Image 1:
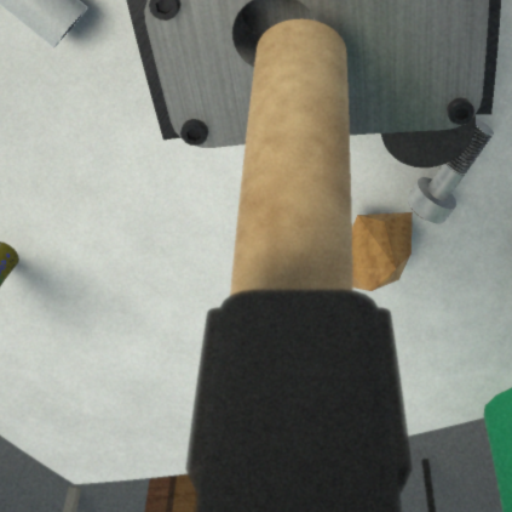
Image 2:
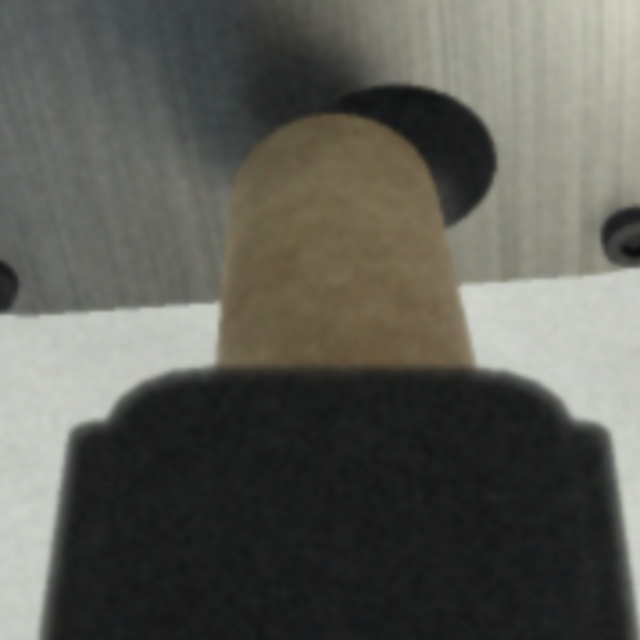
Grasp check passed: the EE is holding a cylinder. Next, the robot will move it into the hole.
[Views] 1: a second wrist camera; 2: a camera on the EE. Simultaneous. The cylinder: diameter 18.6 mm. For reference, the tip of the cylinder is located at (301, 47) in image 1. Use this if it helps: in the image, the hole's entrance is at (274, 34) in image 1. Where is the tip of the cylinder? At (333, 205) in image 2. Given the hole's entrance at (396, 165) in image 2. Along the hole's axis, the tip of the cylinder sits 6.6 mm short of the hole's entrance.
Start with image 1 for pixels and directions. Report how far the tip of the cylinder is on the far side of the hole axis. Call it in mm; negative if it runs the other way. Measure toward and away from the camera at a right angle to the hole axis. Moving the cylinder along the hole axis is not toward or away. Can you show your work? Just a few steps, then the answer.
Image 1: tip at (301, 47), hole at (274, 34)
Image 2: tip at (333, 205), hole at (396, 165)
Let g be the gap along the axis, d the offset away from image 1's camera, and s the offset to the right in image 1
s ≈ 5.9 mm
In image 1 it looks 2.2 mm out along the axis: 0.34 g + 0.94 d - 0.07 s = 2.2
In image 2 it looks 3.4 mm out along the axis: 0.64 g - 0.77 d - 0.09 s = 3.4
Solving: g = 6.6 mm, d = 0.4 mm
Answer: +0.4
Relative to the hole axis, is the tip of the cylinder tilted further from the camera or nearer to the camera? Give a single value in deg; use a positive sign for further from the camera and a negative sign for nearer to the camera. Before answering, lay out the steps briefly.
If it were straight, the cylinder would be seen about 21° from end-on
It's seen about 41° from end-on
Its rear end leans 41 - 21 = 20° further from the camera, so its tip points nearer to the camera
Answer: -20
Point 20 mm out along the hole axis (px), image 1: (270, 69)
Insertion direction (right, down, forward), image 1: [0.00, -0.69, 0.72]
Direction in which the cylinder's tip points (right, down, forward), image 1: [0.03, -0.89, 0.45]
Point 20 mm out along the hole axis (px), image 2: (402, 316)
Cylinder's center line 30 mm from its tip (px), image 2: (344, 357)
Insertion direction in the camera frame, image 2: [0.00, -0.69, 0.72]
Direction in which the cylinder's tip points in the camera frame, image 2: [-0.03, -0.41, 0.91]
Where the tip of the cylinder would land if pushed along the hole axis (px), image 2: (333, 159)
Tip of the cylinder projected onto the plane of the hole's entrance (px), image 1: (301, 37)
